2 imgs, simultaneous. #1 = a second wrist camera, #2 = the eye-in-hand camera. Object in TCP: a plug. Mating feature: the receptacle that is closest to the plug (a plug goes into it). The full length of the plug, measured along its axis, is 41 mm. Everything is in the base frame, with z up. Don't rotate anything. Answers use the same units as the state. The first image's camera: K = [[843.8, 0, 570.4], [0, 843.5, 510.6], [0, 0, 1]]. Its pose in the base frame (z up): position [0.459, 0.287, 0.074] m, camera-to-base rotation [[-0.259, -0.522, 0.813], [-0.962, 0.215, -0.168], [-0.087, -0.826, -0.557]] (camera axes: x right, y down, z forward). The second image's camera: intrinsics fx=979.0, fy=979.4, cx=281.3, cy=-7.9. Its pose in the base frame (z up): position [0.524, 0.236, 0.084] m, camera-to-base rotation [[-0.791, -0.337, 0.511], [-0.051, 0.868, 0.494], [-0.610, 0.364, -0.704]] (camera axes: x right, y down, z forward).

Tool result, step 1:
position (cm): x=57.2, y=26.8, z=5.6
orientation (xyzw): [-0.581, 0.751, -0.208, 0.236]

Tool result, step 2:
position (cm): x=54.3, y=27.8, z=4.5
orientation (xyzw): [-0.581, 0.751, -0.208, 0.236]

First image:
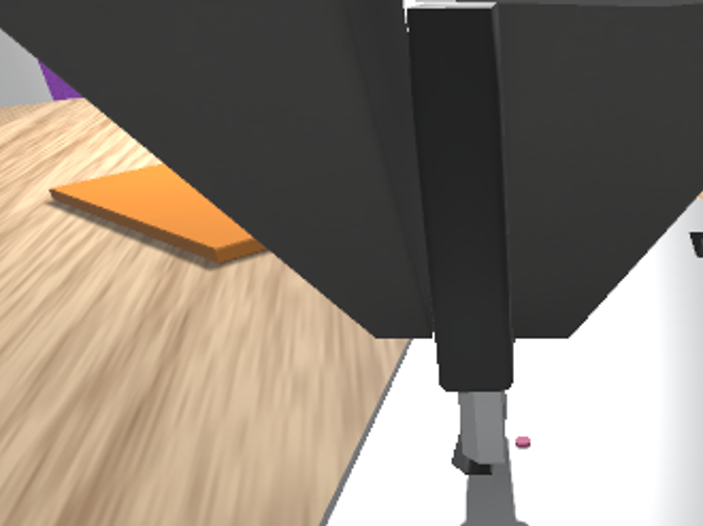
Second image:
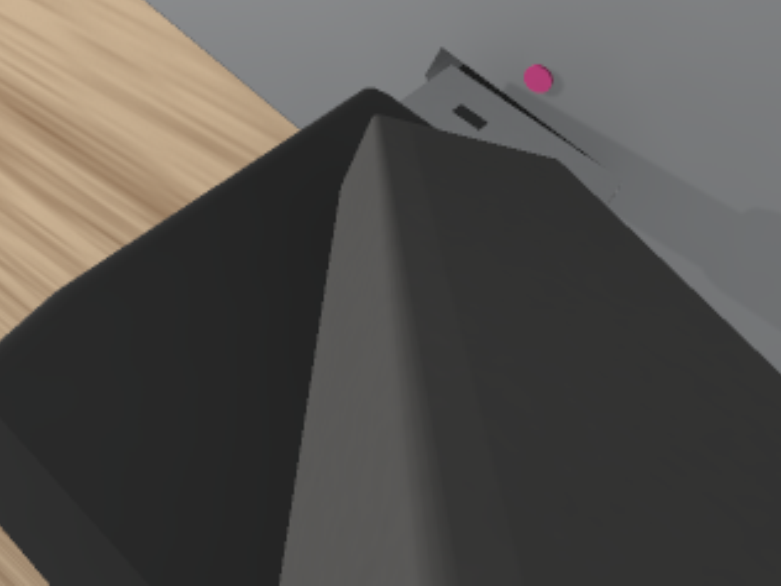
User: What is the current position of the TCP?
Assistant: x=54.3, y=27.8, z=4.5
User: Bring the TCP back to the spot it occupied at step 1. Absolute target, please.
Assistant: x=57.2, y=26.8, z=5.6
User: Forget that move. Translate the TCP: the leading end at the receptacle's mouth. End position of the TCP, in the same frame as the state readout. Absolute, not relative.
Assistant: x=54.5, y=27.9, z=4.3
